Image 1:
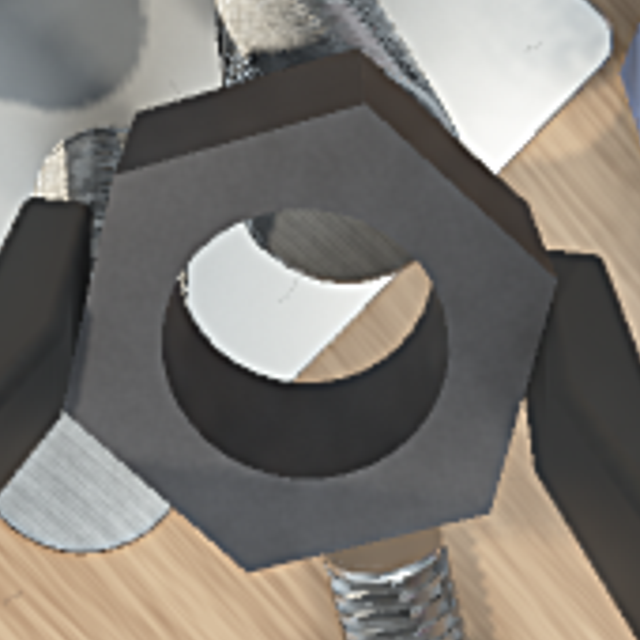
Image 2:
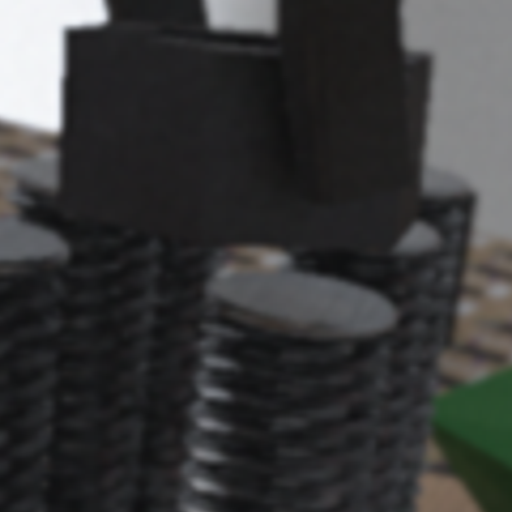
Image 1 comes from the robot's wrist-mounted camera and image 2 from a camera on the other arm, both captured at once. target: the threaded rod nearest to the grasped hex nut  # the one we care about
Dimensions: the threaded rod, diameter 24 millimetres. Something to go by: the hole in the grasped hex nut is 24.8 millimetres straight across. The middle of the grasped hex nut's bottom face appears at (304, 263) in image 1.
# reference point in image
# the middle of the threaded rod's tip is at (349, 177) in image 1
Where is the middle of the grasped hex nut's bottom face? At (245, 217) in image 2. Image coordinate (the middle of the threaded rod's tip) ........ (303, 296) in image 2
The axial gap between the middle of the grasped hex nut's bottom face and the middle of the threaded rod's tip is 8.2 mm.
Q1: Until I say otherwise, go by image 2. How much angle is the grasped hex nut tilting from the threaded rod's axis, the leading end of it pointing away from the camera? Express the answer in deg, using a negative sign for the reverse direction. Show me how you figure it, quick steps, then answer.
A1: If it were straight, the grasped hex nut would be seen about 78° from end-on
It's seen about 81° from end-on
Its back end leans 81 - 78 = 3° away from the camera, so its leading end points towards the camera
Answer: -3
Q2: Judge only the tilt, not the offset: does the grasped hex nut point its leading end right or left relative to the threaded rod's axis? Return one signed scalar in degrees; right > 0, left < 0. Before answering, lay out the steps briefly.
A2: Leading end at (245, 217)
20 mm back along its center line: (256, 44)
If it were straight, that would be at (266, 46)
The difference has a component of 10.2 px left
At about 8.85 px/mm, that's 10.2 / 8.85 = 1.2 mm
Its back end leans asin(1.2 / 20) = 3° that way, so its leading end points right
Answer: 3
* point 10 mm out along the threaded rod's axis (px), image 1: (359, 207)
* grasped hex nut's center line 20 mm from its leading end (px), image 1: (304, 344)
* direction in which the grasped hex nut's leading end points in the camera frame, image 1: [0.10, -0.22, 0.97]
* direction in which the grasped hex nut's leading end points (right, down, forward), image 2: [-0.10, 0.96, 0.27]
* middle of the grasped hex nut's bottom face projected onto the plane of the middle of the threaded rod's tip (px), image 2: (236, 285)
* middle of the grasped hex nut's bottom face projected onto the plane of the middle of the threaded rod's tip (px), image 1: (298, 236)
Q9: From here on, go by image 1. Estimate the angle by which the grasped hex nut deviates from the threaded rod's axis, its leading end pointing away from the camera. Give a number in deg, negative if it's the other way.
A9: 0
